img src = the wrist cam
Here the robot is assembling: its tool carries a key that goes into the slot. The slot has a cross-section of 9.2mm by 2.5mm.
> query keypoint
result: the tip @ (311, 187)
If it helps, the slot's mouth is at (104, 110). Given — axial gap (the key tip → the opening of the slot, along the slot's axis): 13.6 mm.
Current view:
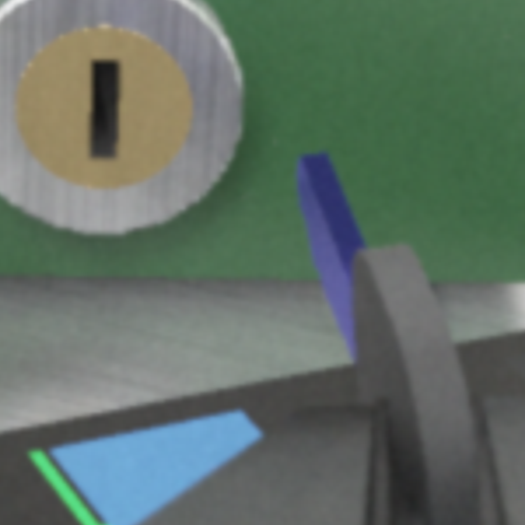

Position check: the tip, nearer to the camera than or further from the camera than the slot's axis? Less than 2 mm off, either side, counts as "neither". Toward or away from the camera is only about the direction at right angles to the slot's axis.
Further
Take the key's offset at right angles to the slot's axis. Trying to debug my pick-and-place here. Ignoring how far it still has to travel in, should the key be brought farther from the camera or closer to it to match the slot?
Closer
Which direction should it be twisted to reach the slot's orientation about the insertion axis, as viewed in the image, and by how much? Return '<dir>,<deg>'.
clockwise,10
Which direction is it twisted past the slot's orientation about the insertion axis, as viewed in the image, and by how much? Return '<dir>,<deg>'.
counterclockwise,10
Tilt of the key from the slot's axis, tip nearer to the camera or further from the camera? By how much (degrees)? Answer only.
0 degrees
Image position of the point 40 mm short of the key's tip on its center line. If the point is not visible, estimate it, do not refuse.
(414, 452)
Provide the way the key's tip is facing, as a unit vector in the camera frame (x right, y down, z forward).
[-0.28, -0.60, 0.75]
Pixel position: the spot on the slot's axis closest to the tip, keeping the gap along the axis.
(122, 182)
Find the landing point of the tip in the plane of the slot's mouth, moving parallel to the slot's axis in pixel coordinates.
(283, 116)
